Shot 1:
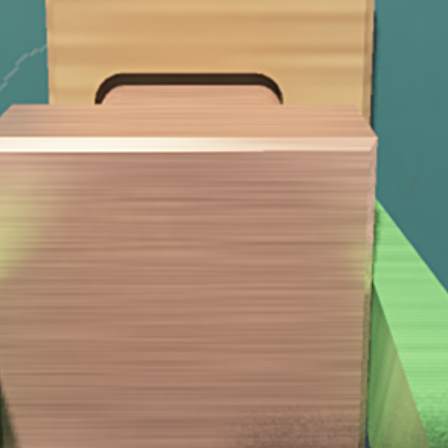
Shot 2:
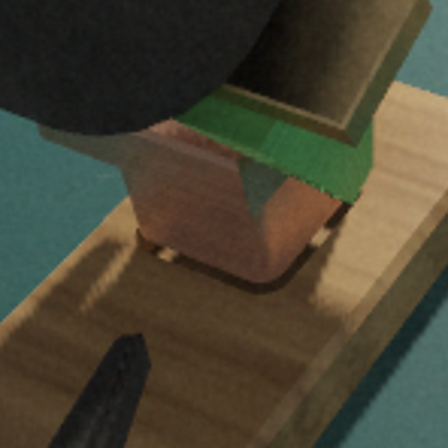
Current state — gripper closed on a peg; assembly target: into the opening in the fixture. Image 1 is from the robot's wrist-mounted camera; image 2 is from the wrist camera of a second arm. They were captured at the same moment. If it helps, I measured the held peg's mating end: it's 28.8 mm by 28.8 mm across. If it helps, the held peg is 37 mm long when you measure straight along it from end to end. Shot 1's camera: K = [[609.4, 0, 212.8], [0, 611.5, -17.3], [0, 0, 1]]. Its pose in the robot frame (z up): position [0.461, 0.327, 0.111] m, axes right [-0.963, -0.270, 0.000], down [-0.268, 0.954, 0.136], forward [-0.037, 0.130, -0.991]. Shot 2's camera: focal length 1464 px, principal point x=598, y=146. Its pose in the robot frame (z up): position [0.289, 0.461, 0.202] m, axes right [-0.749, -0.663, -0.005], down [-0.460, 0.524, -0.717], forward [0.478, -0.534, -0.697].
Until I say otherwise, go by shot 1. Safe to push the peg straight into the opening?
Yes. It's lined up and straight, so slide it straight in.
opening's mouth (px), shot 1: x=189, y=163
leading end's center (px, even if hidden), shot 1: x=191, y=168
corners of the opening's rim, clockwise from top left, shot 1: x=93, y=72, x=284, y=72, x=281, y=250, x=98, y=250
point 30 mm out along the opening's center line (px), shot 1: x=179, y=271
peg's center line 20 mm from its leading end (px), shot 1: x=186, y=235
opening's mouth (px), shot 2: x=250, y=211
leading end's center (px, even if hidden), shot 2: x=249, y=207
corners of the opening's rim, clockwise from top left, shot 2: x=230, y=130, x=373, y=181, x=272, y=302, x=122, y=242
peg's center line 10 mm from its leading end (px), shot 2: x=239, y=167
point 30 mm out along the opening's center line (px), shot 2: x=218, y=85
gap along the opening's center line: 1 mm
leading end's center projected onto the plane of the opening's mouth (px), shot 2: x=251, y=213
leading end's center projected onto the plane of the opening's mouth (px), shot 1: x=192, y=164
